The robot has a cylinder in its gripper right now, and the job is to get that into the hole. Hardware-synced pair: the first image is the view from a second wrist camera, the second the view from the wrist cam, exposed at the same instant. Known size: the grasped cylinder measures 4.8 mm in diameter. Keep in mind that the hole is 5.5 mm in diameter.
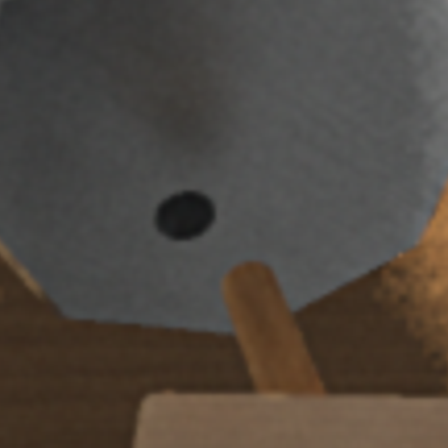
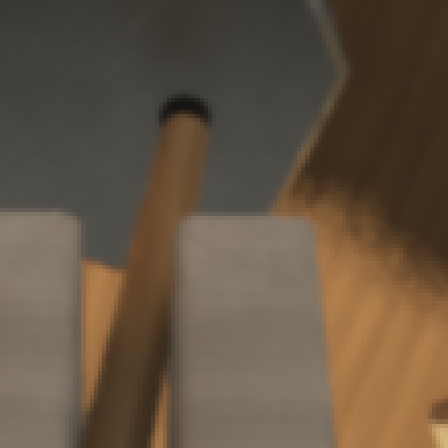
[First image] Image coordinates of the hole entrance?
[185, 216]
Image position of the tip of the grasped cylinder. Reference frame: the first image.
[248, 283]
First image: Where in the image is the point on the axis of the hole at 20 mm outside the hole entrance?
[233, 371]
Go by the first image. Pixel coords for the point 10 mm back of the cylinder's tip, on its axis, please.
[276, 355]
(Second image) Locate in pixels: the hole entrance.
[184, 118]
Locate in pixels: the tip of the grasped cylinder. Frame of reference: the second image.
[184, 135]
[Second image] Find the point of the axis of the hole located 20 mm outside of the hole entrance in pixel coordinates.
[184, 219]
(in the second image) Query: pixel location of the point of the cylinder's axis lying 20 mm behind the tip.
[160, 246]
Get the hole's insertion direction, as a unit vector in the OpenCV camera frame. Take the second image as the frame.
[0.05, -0.46, 0.89]
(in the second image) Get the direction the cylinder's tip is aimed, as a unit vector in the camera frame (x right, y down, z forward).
[0.16, -0.45, 0.88]
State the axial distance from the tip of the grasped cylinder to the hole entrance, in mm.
10 mm
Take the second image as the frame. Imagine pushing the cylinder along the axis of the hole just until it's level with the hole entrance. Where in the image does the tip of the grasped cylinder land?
[184, 88]
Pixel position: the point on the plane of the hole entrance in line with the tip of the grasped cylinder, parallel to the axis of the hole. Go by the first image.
[222, 208]
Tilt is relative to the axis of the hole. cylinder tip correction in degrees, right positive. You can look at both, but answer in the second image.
-6
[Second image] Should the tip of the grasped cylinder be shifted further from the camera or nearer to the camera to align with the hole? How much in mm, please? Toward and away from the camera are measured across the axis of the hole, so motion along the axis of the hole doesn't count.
further, 3 mm
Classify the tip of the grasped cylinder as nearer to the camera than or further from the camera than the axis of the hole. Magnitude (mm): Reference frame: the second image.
nearer, 3 mm
